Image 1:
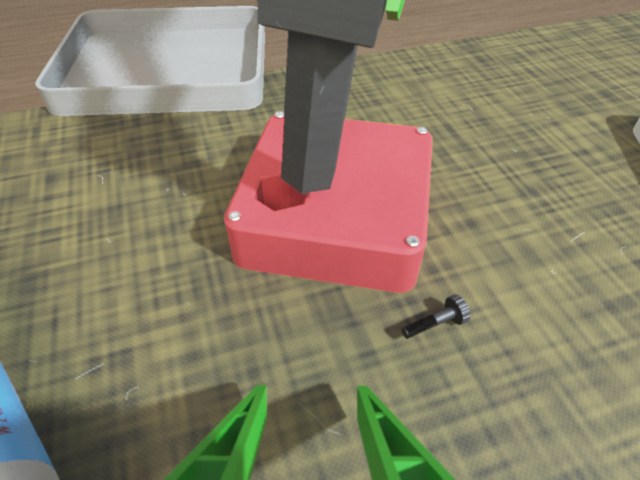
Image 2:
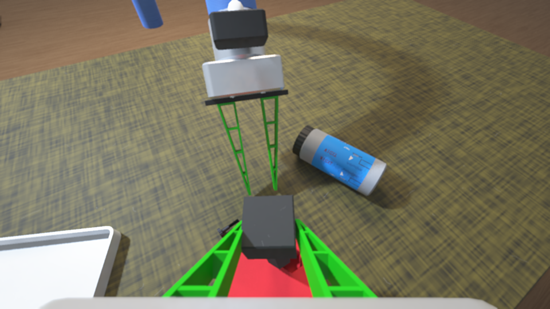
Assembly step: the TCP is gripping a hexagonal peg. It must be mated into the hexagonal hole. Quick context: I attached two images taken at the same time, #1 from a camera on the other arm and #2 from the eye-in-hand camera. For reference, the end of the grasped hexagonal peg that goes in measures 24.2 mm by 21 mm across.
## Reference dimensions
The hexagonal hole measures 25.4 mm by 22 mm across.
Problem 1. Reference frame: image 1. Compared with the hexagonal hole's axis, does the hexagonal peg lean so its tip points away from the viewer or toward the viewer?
away
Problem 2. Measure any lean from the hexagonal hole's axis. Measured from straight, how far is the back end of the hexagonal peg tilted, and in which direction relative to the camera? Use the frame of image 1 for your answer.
2.8°, toward the camera
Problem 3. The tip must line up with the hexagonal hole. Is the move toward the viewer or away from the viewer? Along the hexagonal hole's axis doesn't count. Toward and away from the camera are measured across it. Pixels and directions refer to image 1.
away
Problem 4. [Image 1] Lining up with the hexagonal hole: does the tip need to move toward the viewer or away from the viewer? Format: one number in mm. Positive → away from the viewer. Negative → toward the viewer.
4.2
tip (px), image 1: [308, 174]
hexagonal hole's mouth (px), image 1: [281, 190]
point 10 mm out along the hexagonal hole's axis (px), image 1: [280, 172]
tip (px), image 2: [279, 255]
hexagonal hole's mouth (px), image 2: [291, 259]
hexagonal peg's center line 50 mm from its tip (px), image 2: [274, 241]
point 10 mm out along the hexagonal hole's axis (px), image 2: [291, 257]
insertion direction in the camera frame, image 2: [-0.02, 0.60, 0.80]
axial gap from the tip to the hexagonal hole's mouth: 11.9 mm
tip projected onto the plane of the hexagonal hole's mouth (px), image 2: [278, 258]
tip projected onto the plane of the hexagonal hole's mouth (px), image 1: [309, 195]
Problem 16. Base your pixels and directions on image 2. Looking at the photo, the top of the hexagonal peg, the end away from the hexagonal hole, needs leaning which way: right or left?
right
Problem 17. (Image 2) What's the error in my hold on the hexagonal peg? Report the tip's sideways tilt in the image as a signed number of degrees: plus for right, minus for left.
6.1°
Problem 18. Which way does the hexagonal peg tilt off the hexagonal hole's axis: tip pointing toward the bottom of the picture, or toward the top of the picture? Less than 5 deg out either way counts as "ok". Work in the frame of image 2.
ok
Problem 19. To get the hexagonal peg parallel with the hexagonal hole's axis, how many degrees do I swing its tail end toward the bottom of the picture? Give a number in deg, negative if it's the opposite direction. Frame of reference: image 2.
1.1
